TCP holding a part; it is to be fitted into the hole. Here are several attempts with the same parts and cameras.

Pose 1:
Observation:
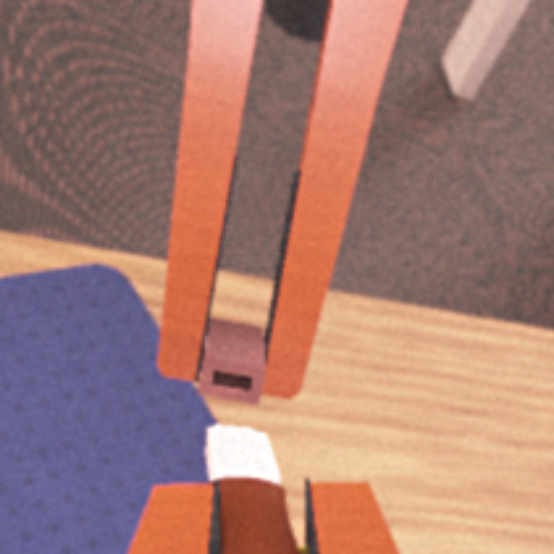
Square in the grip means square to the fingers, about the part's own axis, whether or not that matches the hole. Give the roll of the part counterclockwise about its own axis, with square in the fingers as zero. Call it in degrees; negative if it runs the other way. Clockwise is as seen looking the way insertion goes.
-8
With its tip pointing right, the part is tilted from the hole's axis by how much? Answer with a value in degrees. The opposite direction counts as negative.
-4
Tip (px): [233, 432]
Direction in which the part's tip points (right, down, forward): [-0.10, -0.35, 0.93]

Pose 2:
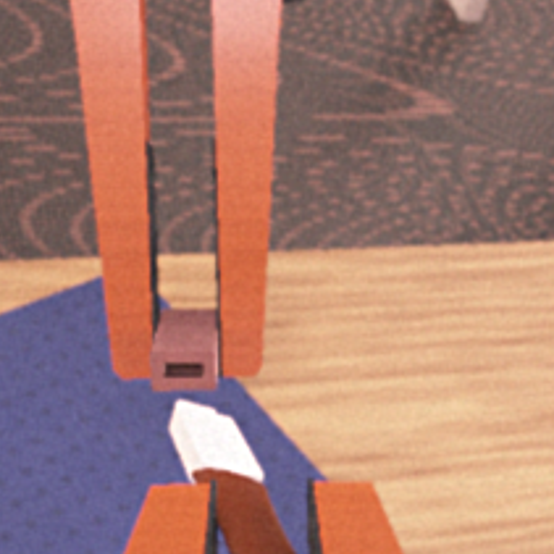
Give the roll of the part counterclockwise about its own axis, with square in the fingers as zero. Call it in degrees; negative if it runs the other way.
-20
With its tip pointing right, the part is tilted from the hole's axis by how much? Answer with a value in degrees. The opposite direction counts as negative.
-12
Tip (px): [194, 410]
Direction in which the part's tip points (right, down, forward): [-0.23, -0.44, 0.87]

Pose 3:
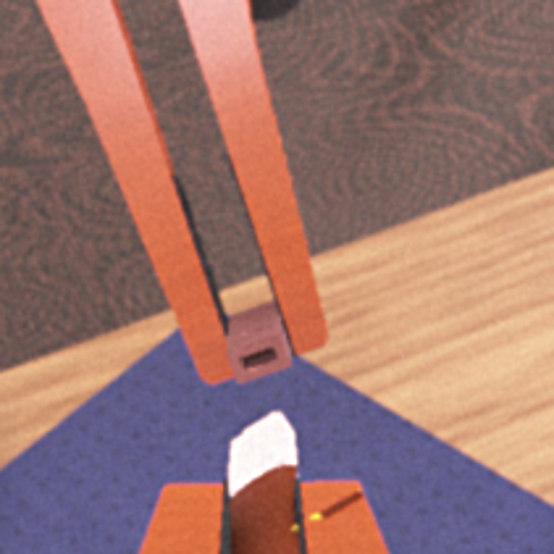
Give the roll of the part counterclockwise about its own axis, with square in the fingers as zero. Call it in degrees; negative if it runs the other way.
31
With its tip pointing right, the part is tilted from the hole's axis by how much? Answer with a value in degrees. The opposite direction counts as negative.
0
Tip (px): [262, 426]
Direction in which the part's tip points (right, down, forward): [-0.02, -0.38, 0.93]

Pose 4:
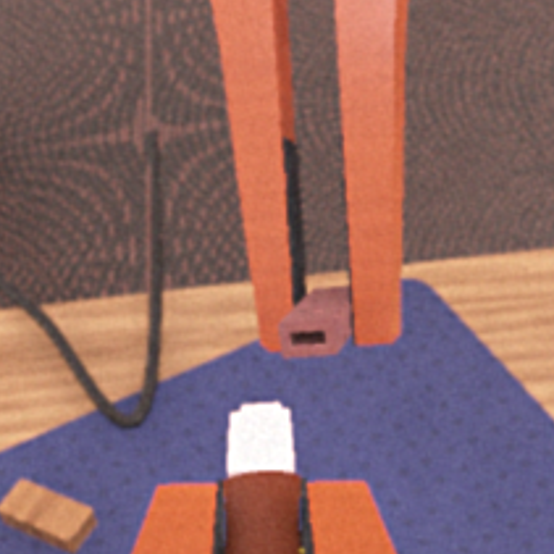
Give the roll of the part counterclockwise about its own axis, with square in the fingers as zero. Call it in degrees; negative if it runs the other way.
4
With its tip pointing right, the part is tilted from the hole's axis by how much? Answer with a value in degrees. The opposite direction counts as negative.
-16
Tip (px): [260, 409]
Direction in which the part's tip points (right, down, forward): [-0.02, -0.44, 0.90]

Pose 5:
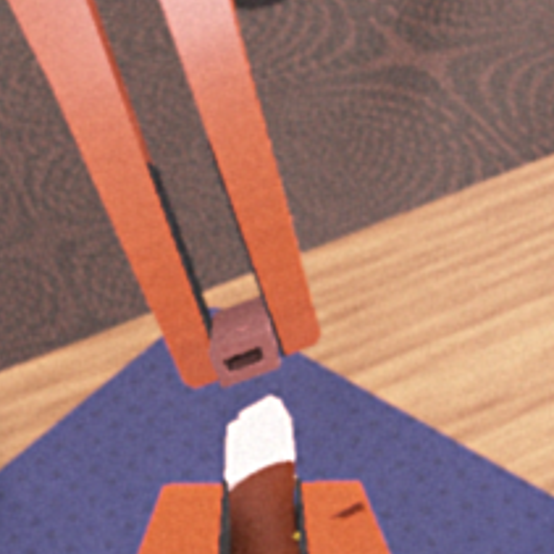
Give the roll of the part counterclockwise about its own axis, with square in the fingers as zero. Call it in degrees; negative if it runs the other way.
30
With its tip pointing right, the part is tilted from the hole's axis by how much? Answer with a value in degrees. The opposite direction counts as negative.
0
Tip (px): [258, 409]
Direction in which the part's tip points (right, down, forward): [-0.03, -0.44, 0.90]

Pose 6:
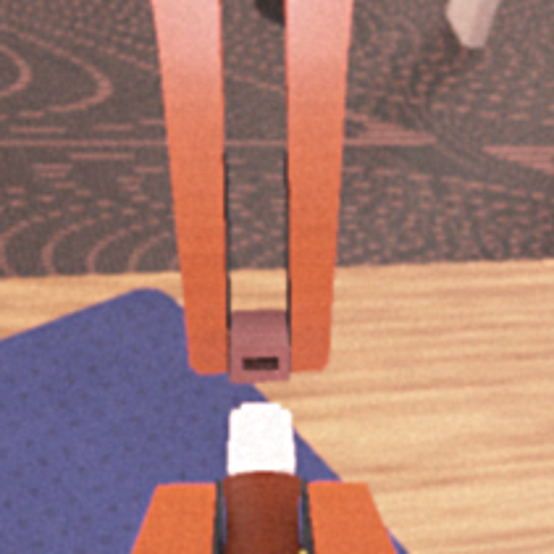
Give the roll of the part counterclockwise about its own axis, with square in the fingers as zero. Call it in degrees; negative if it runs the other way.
0
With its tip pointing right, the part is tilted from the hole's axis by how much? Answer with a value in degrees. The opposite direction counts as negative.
0
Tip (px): [260, 409]
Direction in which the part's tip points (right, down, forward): [-0.02, -0.44, 0.90]

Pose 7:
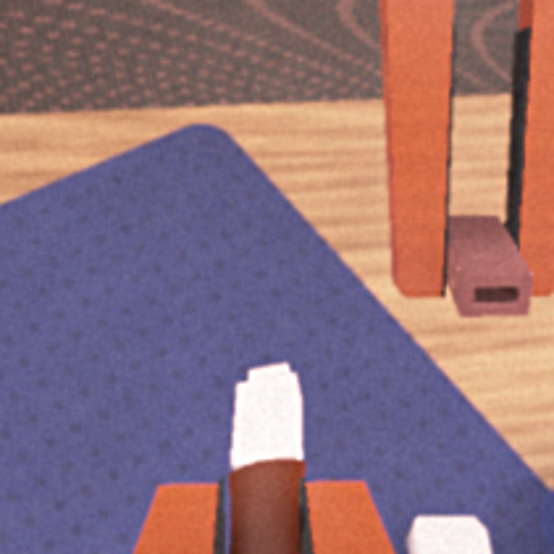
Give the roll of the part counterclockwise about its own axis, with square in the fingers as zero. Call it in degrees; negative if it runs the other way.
12
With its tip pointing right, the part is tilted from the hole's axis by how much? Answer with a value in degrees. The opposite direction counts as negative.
2
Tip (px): [269, 372]
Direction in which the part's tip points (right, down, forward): [0.00, -0.58, 0.82]

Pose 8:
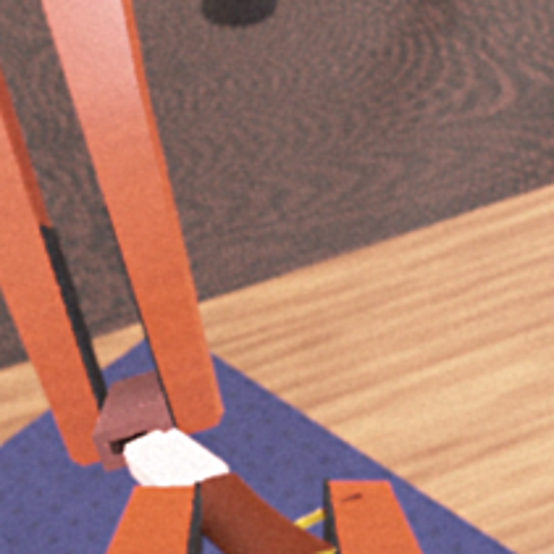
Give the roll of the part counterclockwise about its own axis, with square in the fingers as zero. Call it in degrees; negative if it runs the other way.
19
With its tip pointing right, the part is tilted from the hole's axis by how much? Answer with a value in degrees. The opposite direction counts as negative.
-18
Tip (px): [143, 443]
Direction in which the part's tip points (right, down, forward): [-0.38, -0.31, 0.87]
